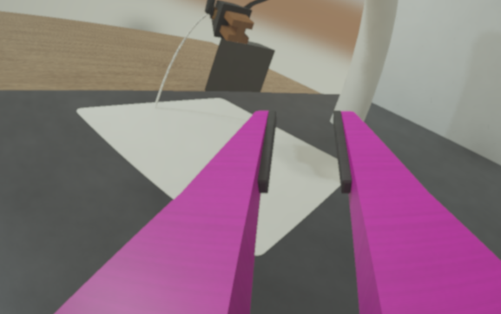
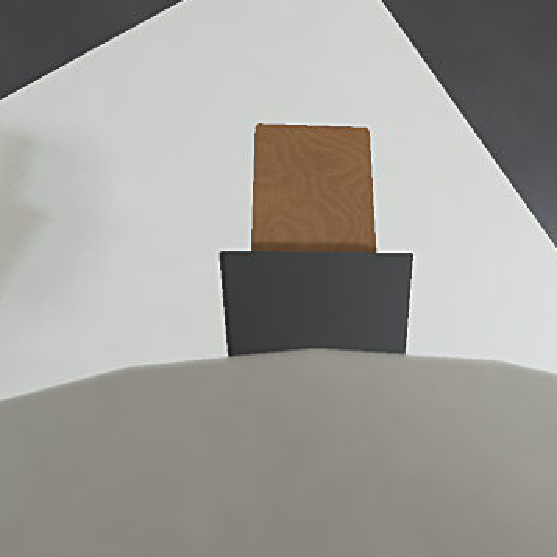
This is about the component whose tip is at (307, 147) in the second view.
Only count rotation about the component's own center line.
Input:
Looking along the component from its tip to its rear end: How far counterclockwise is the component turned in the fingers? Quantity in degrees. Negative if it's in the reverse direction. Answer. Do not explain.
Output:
6

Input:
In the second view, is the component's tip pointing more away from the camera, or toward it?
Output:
Away

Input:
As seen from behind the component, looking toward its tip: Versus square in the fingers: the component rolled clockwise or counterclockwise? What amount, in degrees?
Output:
6° clockwise
